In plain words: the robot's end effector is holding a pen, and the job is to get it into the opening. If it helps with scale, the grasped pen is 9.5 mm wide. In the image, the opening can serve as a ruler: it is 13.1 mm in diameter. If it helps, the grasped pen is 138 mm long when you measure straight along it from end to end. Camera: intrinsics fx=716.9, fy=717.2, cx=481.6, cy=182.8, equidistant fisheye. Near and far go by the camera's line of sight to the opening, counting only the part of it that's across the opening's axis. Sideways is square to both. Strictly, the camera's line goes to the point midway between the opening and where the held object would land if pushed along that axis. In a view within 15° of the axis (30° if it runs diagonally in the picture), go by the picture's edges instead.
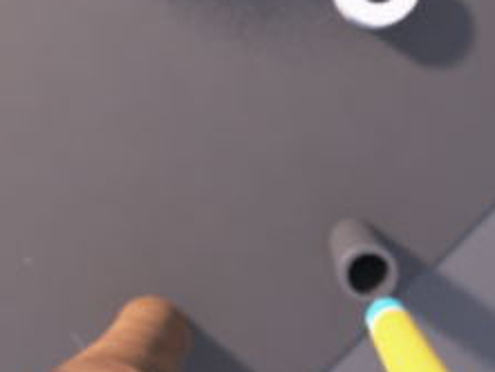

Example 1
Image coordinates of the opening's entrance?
[368, 274]
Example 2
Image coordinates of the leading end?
[377, 300]
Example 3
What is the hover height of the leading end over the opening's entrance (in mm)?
21.6 mm
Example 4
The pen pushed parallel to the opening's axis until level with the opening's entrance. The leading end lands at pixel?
[368, 279]
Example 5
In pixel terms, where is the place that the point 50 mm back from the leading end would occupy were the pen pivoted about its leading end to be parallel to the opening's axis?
[409, 369]
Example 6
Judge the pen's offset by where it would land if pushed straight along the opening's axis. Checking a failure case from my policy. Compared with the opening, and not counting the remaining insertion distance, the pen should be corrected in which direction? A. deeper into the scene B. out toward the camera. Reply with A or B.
B
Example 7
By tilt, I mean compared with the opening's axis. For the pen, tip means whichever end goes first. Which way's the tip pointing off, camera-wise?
Away from the camera.
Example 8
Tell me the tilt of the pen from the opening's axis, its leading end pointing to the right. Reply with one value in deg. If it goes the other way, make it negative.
-1.2
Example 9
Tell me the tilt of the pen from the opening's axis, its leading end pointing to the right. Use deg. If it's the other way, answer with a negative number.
-1.2
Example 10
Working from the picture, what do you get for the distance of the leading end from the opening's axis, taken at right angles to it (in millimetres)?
1.6 mm
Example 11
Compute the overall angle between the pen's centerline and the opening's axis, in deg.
2.3°
